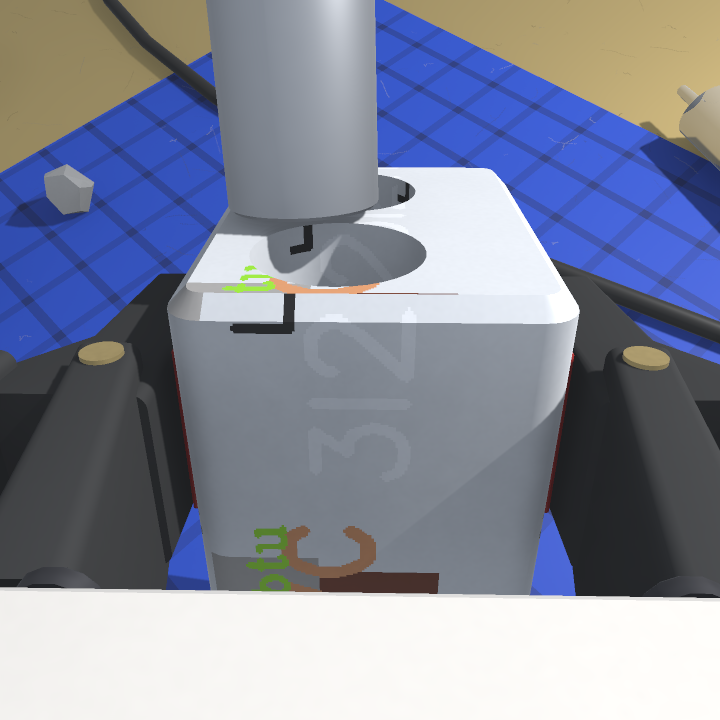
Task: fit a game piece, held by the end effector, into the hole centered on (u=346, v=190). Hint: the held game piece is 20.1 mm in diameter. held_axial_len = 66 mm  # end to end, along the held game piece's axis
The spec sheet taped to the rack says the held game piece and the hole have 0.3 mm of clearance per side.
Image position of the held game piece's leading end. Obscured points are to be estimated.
(304, 205)
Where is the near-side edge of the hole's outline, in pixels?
(348, 211)
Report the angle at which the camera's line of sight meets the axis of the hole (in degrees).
74
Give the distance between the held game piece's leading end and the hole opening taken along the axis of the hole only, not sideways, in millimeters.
1.0
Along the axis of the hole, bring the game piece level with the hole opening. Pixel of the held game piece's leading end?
(304, 212)
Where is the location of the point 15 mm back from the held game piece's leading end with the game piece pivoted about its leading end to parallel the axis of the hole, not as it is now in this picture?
(299, 86)
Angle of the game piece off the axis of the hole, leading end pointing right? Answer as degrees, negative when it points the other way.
1
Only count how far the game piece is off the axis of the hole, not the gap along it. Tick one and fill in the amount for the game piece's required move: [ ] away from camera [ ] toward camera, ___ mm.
Away from camera, 10.4 mm
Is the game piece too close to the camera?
Yes.
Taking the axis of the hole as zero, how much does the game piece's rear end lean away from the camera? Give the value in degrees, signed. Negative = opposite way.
5
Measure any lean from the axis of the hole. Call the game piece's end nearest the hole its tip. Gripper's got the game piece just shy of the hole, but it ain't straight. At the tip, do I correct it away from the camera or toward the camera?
Away
